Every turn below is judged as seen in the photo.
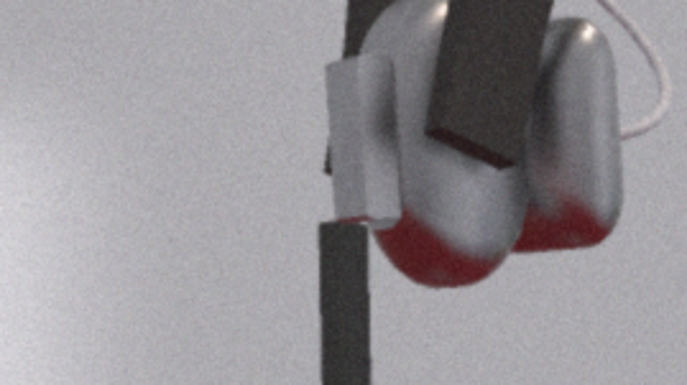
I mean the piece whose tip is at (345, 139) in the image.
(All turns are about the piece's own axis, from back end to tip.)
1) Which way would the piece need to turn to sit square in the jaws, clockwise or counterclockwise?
counterclockwise
